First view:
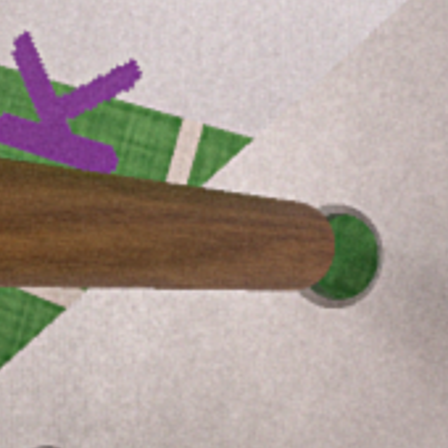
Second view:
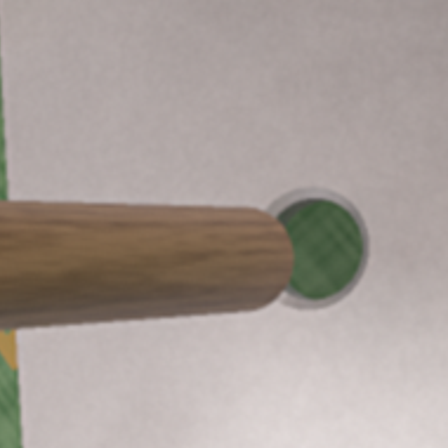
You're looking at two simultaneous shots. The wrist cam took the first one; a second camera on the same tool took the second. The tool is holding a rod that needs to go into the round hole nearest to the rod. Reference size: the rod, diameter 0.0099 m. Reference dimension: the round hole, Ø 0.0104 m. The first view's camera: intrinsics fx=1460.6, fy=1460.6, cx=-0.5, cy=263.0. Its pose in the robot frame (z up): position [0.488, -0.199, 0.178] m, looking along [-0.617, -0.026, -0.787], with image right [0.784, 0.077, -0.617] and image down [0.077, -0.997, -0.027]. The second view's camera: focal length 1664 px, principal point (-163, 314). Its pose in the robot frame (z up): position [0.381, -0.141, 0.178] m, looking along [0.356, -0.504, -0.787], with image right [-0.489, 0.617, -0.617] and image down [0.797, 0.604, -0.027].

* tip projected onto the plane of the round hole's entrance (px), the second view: (304, 266)
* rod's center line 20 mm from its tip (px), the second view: (137, 262)
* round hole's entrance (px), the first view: (333, 256)
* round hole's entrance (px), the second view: (308, 248)
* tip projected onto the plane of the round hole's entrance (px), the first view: (347, 250)
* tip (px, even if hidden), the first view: (293, 246)
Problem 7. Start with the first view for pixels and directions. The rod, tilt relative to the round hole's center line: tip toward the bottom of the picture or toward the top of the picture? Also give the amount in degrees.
0°
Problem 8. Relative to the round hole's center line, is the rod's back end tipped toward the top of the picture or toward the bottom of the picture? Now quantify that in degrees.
0°
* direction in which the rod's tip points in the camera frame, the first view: [0.55, 0.02, 0.83]
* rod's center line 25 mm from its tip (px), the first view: (193, 238)
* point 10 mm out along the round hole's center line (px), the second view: (267, 242)
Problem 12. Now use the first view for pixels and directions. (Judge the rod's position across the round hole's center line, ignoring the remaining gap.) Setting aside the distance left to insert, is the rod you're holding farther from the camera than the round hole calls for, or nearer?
Nearer
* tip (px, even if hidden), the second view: (247, 259)
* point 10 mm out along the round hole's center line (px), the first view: (295, 253)
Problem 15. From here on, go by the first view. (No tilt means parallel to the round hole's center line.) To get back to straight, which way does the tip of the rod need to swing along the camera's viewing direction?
Toward the camera
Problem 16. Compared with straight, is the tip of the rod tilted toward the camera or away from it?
The tip is tilted 5° away from the camera.
